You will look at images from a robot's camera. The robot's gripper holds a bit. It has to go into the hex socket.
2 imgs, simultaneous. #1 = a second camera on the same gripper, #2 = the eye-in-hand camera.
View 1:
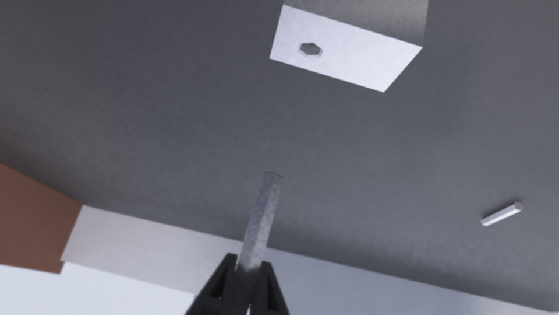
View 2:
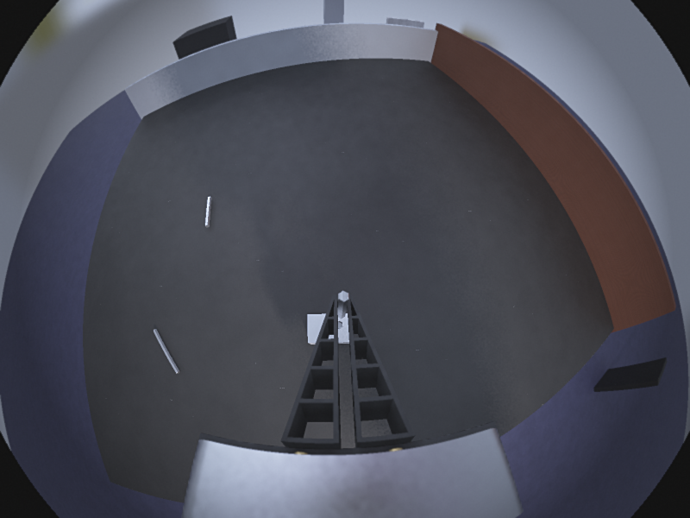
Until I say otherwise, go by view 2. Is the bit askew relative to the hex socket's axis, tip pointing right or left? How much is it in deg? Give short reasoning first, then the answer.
Tip at [341, 314]
50 mm back along its center line: [343, 297]
If it were straight, that would be at [341, 299]
The difference has a component of 2.0 px right
At about 1.67 px/mm, that's 2.0 / 1.67 = 1.2 mm
Its tail end leans asin(1.2 / 50) = 1° that way, so its tip points left
Answer: 1° left
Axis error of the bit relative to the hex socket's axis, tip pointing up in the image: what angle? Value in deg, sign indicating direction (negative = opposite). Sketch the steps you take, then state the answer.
Tip at [341, 314]
50 mm back along its center line: [343, 297]
If it were straight, that would be at [341, 299]
The difference has a component of 2.7 px up in the image
At about 1.62 px/mm, that's 2.7 / 1.62 = 1.7 mm
Its tail end leans asin(1.7 / 50) = 2° that way, so its tip points down in the image
Answer: -2
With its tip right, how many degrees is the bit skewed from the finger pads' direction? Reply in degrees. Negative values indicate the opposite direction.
-3
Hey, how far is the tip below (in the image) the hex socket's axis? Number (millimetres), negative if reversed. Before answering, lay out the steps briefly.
Tip at [341, 314], hex socket at [339, 324]
Gap along the axis ≈ 44.9 mm
Pushed straight in, it lands at [340, 322]
Its miss has a component of 1.8 px up in the image
Scale that way ≈ 1.0 px/mm
Offset = 1.8 / 1.0 = 1.8 mm
Answer: -1.8
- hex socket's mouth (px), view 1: [309, 50]
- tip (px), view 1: [273, 175]
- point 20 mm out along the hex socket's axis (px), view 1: [297, 102]
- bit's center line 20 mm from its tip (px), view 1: [255, 240]
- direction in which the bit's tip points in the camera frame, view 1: [0.26, -0.91, 0.32]
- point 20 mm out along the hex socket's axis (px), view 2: [339, 321]
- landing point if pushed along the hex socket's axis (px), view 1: [304, 52]
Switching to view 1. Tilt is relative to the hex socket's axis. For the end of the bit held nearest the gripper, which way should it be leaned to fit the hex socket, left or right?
right
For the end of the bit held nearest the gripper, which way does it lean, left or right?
left
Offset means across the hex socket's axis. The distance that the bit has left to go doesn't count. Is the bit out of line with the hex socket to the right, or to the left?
left
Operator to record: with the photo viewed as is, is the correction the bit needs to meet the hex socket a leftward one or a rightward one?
Rightward
